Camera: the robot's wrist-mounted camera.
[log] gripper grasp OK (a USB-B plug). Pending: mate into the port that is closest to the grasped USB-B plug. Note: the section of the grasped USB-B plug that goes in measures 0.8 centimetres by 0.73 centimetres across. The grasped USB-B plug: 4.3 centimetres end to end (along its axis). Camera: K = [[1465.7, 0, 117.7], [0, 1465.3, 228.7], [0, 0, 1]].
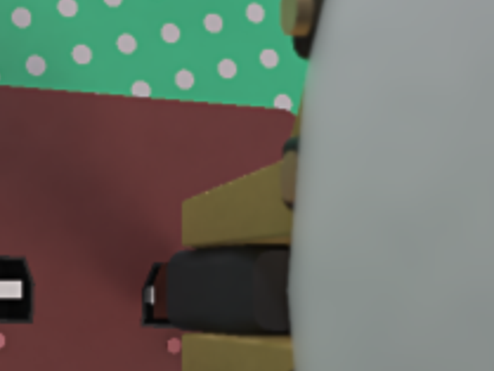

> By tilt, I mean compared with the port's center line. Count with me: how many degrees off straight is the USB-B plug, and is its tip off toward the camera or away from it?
5.0 degrees, away from the camera.
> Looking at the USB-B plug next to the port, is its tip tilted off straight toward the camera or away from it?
Its tip is tilted off away from the camera.
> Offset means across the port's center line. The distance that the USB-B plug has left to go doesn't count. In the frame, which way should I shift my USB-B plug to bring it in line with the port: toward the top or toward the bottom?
bottom
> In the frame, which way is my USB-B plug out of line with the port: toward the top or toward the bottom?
top
